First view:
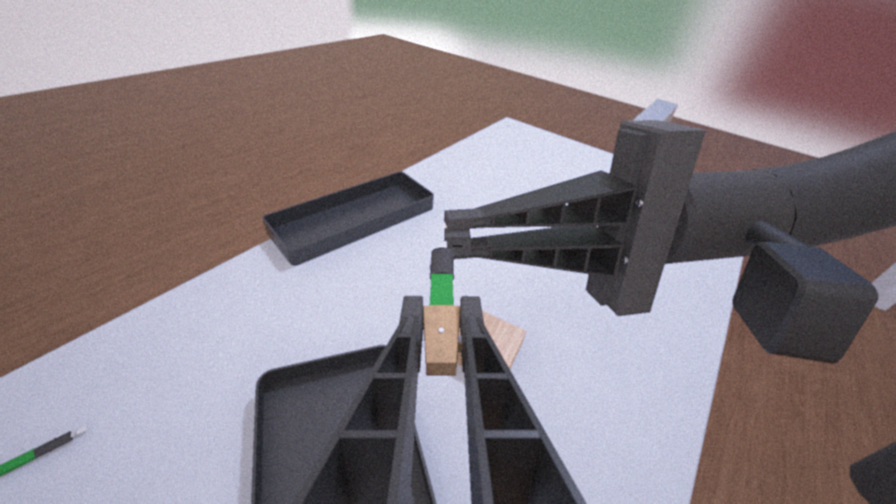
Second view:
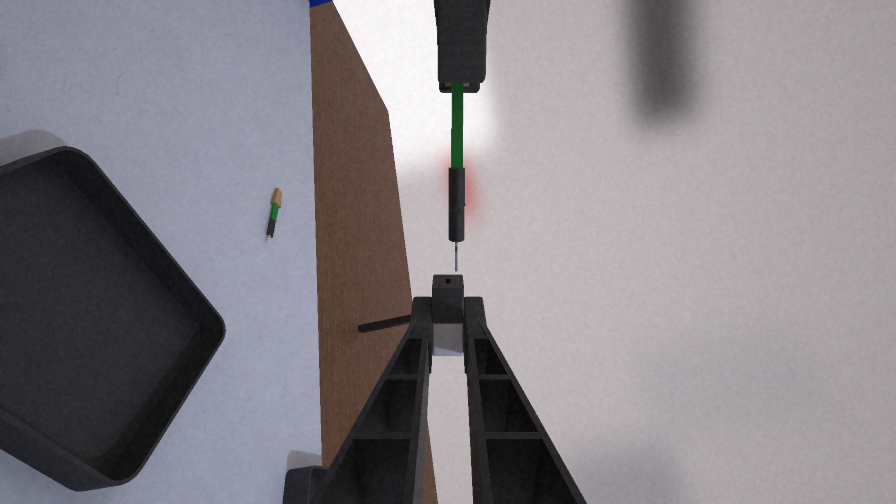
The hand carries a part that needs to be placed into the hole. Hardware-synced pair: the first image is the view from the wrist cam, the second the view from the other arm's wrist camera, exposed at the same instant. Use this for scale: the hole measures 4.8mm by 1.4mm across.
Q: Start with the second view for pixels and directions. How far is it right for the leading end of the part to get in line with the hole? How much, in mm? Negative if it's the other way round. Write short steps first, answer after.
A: Leading end at (456, 269), hole at (448, 280)
Gap along the axis ≈ 1.5 mm
Pushed straight in, it lands at (456, 273)
Its miss has a component of 8.1 px right
Scale that way ≈ 2.96 px/mm
Offset = 8.1 / 2.96 = 2.7 mm
Answer: -2.7
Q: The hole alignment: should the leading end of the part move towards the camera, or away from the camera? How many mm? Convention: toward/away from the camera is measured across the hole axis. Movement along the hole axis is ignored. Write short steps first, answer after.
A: The second view: leading end at (456, 269), hole at (448, 280)
The first view: leading end at (442, 242), hole at (457, 246)
Let g be the gap along the axis, d the offset away from the second view's camera, and s the offset to the right in the second view
s ≈ 2.7 mm
In the second view it looks 4.0 mm out along the axis: 0.94 g + 0.33 d = 4.0
In the first view it looks -7.3 mm across the axis (right is positive): -0.99 d + 0.1 s = -7.3
Solving: g = 1.6 mm, d = 7.6 mm
Answer: Towards, 7.6 mm
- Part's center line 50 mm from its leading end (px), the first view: (441, 299)
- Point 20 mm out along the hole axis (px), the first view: (458, 265)
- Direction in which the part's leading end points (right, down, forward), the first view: [-0.01, -0.45, 0.89]
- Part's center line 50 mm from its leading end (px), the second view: (457, 116)
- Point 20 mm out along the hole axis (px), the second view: (448, 220)
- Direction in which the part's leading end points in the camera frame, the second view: [0.00, 0.97, 0.26]
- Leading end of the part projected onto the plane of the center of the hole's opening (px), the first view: (442, 241)
